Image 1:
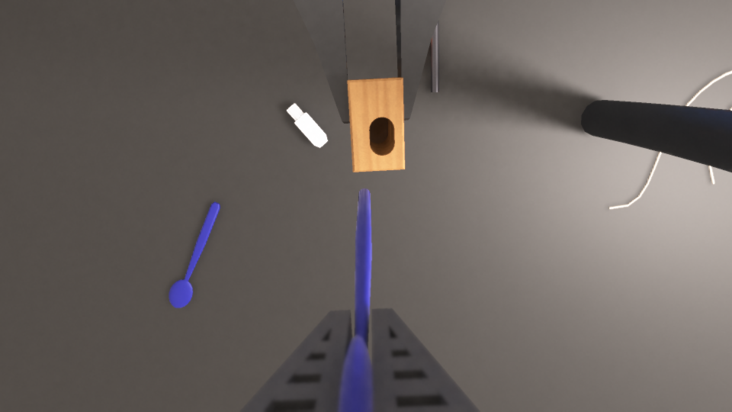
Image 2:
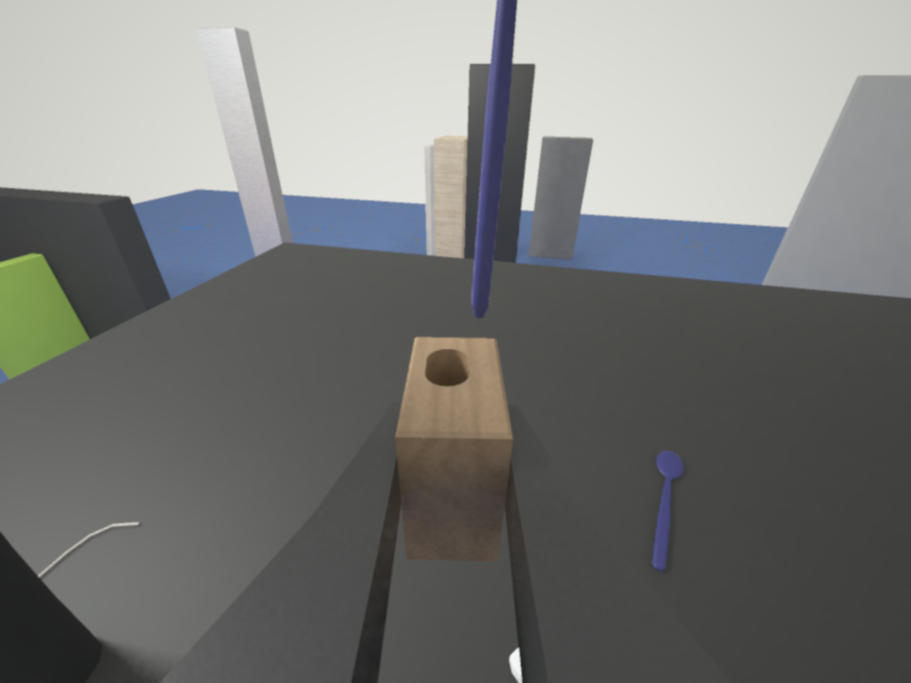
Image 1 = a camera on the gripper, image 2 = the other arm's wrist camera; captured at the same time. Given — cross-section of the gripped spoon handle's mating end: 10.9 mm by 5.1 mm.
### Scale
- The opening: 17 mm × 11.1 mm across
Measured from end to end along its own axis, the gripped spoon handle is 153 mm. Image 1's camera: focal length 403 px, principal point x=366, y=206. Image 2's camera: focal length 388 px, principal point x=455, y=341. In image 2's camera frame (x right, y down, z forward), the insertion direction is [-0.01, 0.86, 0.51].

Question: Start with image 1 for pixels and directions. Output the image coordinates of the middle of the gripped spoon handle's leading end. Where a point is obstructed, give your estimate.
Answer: x=364, y=197
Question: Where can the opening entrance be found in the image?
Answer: x=382, y=136
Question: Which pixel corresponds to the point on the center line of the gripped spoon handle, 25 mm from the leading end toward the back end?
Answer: x=364, y=215
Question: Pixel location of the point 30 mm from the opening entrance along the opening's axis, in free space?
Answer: x=387, y=147
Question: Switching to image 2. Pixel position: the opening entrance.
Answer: x=447, y=366
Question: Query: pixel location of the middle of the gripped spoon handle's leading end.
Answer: x=478, y=313
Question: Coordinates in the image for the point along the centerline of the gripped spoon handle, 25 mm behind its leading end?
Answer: x=486, y=233
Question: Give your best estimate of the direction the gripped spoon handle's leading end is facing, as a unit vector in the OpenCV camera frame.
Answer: [-0.05, 0.86, 0.51]
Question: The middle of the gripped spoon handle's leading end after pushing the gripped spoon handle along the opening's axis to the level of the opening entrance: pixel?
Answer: x=478, y=318
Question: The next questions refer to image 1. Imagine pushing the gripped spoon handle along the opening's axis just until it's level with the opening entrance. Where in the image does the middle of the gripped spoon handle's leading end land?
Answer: x=364, y=196
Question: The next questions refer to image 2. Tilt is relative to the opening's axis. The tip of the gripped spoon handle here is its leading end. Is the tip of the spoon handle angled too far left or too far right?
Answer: Too far left
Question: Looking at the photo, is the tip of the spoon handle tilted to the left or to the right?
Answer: To the left.
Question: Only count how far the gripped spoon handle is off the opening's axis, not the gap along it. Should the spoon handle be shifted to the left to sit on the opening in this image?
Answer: Yes
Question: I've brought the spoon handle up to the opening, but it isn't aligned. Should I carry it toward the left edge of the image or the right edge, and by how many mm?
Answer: The left edge, 8.3 mm
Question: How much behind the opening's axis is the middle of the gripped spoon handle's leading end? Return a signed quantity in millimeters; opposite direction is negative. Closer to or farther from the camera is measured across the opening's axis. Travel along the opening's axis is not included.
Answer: 27.3
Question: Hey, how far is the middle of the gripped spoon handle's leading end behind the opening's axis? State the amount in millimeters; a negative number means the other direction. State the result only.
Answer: 27.3
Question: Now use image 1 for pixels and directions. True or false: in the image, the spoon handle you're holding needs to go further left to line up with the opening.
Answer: False
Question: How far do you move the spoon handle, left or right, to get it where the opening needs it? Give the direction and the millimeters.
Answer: 7.7 mm right
